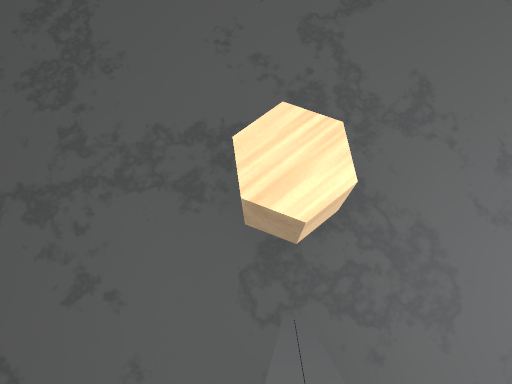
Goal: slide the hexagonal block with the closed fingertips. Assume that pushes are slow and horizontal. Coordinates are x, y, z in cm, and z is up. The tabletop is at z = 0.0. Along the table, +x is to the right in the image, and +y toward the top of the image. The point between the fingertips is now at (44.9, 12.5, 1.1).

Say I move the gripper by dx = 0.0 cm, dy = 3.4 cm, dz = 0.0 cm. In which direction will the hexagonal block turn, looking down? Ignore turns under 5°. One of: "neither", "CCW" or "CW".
neither

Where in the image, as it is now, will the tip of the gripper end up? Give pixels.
(289, 220)

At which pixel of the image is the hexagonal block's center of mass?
(289, 177)

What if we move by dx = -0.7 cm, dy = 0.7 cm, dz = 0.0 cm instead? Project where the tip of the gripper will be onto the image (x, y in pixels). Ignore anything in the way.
(270, 307)

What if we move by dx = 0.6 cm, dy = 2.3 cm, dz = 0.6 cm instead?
(313, 249)
